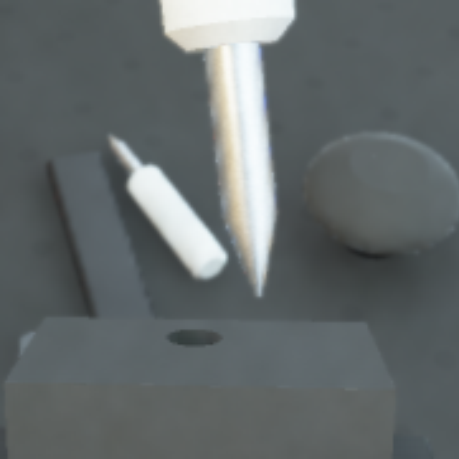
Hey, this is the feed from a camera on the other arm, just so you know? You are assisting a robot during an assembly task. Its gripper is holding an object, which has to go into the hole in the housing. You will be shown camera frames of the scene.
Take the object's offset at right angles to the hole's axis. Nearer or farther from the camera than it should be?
nearer

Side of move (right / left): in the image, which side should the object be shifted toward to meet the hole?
Left

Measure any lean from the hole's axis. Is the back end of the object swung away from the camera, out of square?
Yes

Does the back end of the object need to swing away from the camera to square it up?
No

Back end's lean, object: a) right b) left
b

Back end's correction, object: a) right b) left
a
